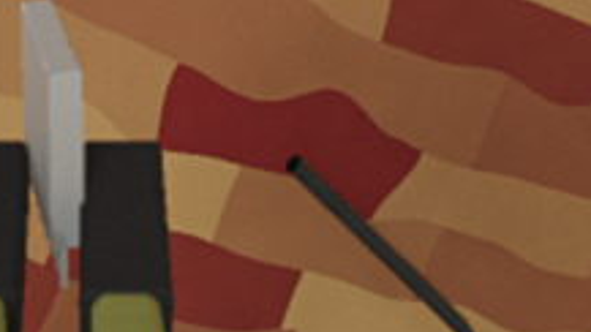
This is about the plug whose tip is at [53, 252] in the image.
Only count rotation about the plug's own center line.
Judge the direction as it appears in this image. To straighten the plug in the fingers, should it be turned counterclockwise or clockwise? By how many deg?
Clockwise, 15°
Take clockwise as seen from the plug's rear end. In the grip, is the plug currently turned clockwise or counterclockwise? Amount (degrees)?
Counterclockwise, 15°
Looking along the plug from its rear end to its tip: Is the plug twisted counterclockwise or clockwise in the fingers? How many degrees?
Counterclockwise, 15°
